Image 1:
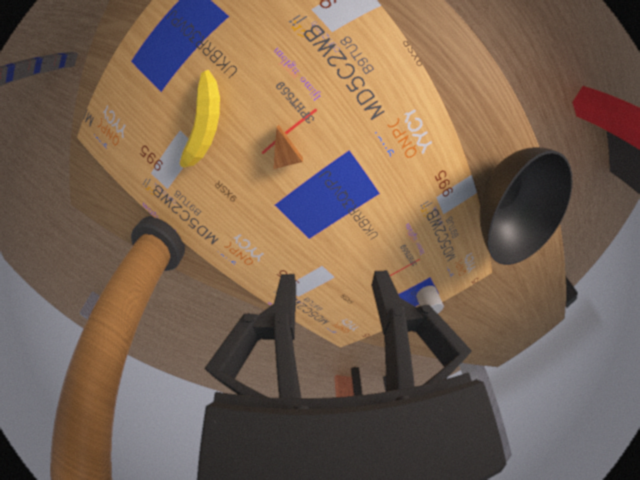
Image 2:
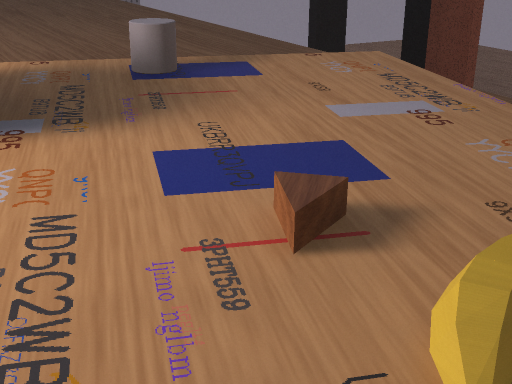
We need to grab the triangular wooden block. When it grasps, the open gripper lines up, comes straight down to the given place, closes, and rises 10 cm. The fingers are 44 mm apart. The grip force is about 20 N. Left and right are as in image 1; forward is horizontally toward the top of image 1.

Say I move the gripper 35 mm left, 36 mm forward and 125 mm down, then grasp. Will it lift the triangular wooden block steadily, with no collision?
No

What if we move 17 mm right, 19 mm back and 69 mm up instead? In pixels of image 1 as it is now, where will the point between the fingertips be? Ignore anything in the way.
(378, 407)

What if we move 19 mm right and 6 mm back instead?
(366, 285)
